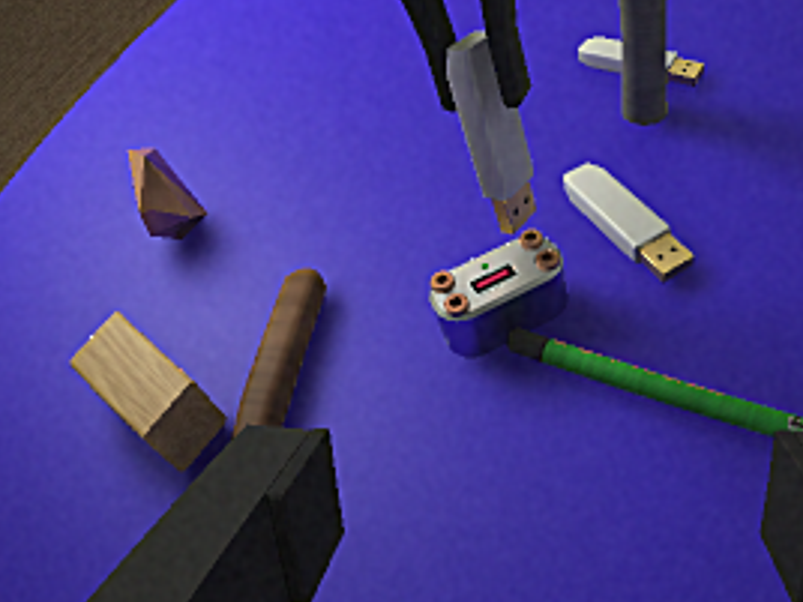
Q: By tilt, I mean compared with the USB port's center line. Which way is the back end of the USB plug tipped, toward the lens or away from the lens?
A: Away from the lens
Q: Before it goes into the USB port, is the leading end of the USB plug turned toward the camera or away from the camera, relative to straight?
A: toward
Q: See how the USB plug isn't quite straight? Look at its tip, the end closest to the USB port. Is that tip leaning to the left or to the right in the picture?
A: Right
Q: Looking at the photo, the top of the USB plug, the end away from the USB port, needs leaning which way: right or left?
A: right
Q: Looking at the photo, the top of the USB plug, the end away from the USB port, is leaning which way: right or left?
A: left
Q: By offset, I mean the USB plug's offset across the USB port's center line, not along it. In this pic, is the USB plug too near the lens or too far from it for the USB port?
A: Too far
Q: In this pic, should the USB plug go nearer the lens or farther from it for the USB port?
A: Nearer
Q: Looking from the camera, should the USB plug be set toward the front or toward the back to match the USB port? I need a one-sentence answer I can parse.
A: It should be set toward the front.
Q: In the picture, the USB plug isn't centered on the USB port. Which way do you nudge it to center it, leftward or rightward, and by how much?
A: Leftward, 10.3 mm
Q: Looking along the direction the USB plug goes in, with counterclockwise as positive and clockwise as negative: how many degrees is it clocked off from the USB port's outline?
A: 30°
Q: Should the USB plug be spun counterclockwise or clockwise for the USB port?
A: Clockwise
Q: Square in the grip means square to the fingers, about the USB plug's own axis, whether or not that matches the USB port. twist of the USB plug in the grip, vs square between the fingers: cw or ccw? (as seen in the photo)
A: cw
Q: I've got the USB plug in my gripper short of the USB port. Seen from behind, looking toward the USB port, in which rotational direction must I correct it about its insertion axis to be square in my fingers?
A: Counter-clockwise
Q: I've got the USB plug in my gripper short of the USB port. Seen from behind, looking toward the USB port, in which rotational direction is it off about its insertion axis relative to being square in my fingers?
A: Clockwise
